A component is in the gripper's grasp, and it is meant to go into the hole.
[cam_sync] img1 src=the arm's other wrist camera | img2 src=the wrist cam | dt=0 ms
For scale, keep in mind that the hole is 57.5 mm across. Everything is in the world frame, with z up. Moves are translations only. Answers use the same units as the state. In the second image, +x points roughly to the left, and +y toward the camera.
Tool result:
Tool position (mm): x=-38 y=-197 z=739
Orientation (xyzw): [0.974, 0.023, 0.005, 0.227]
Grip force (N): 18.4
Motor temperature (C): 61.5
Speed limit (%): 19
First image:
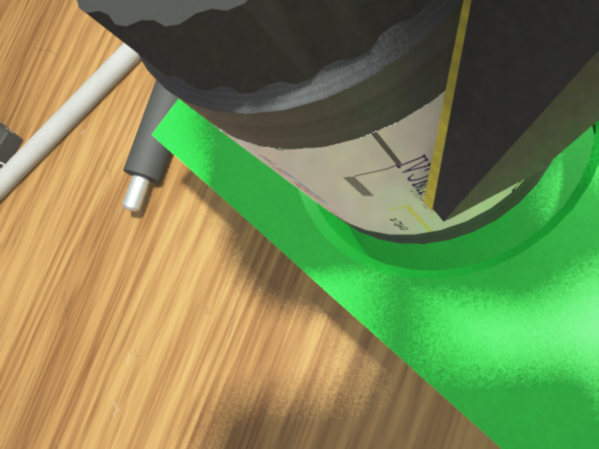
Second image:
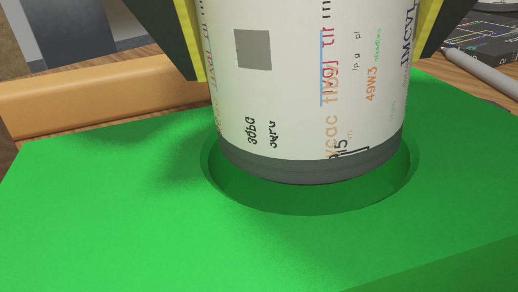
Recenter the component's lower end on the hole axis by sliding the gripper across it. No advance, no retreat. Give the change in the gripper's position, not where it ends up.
x=1 y=1 z=0
